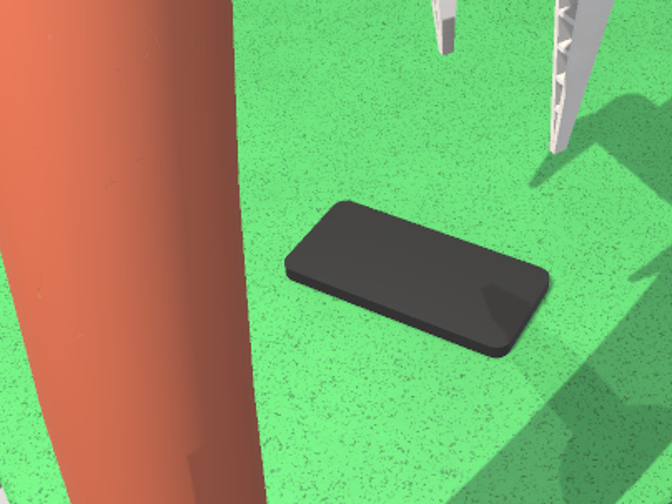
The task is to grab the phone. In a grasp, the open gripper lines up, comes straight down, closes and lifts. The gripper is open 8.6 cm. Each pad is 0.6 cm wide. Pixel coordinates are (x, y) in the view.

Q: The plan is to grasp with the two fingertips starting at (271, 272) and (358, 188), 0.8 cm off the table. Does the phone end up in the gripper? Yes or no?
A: No
